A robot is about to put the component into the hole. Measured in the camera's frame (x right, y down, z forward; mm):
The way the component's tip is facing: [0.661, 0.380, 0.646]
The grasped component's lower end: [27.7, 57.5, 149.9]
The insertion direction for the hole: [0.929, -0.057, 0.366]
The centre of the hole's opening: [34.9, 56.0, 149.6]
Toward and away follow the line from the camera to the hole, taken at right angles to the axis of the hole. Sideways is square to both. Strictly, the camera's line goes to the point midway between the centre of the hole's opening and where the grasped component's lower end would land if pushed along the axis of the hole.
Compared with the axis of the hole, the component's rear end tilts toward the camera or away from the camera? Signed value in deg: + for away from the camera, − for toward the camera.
-31.5
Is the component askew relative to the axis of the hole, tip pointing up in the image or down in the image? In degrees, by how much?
Down, 13.3°
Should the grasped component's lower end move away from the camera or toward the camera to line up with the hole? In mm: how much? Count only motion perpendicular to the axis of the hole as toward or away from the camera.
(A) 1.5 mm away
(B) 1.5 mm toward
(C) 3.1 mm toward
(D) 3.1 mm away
C
